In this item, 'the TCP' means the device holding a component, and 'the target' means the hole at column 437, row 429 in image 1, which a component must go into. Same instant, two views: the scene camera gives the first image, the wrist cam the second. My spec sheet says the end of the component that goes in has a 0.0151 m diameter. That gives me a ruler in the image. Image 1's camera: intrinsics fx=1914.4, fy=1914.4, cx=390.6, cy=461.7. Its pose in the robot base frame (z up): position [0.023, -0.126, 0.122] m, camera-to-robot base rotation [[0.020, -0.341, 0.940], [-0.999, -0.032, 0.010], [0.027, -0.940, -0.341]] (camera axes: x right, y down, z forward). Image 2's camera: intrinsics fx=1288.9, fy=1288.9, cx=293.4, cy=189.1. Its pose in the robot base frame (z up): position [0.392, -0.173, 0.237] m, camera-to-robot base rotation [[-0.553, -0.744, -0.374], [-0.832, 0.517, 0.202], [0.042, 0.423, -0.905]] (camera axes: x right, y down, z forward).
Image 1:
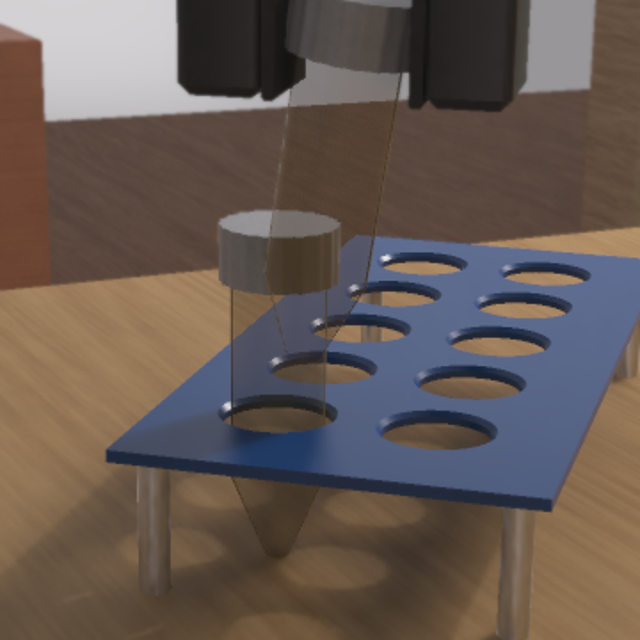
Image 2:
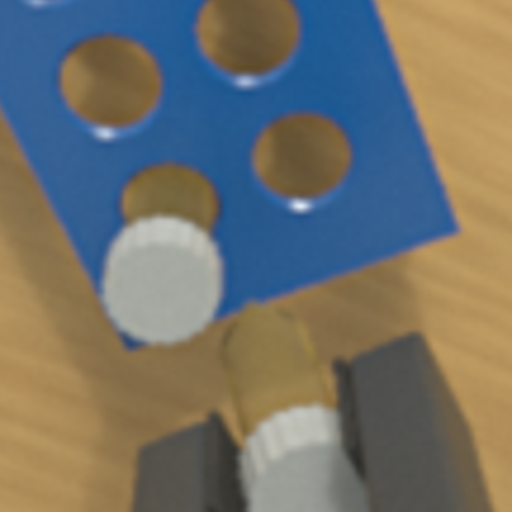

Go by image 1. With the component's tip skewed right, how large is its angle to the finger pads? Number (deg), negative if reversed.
-8

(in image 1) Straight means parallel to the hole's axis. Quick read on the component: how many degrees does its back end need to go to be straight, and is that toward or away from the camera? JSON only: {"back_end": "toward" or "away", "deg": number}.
{"back_end": "away", "deg": 3}

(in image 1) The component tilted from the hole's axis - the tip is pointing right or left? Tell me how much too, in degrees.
Left, 8°

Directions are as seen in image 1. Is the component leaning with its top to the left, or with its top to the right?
Top to the right

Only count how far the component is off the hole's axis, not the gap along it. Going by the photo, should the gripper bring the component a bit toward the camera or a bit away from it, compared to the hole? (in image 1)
A bit away from the camera, 13.2 mm.

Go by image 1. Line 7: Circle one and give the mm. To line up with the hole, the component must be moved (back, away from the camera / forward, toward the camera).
Back, away from the camera, 13.2 mm
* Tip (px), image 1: [301, 364]
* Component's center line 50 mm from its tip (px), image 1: [354, 29]
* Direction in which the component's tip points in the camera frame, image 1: [-0.16, 0.91, 0.39]
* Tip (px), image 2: [252, 310]
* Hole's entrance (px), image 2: [302, 160]
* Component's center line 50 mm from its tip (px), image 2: [307, 476]
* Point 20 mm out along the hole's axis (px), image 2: [308, 209]
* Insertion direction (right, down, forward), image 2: [-0.04, -0.42, 0.91]
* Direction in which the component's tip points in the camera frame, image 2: [-0.19, -0.39, 0.90]
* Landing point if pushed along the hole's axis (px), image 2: [251, 272]
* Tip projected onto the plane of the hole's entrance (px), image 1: [300, 454]

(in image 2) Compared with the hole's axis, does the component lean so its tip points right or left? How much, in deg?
Left, 9°

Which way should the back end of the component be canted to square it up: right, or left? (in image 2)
It should be canted left.

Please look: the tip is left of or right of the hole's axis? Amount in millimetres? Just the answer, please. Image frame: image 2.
Left, 10.8 mm
